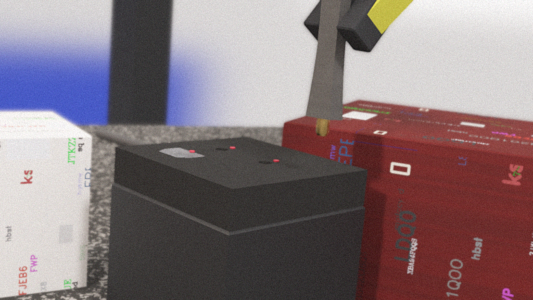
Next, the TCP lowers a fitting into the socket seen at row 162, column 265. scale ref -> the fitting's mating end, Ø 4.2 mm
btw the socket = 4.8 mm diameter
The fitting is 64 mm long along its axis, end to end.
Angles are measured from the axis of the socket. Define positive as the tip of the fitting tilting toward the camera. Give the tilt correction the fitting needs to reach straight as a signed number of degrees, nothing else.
-3
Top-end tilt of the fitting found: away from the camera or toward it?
The top end is tilted 3° away from the camera.
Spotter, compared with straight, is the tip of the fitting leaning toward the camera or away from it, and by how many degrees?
Toward the camera, 3°
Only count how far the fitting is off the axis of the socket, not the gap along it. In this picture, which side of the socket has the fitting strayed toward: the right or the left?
It has strayed toward the right.
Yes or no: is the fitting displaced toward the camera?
Yes
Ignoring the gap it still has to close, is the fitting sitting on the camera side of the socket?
Yes
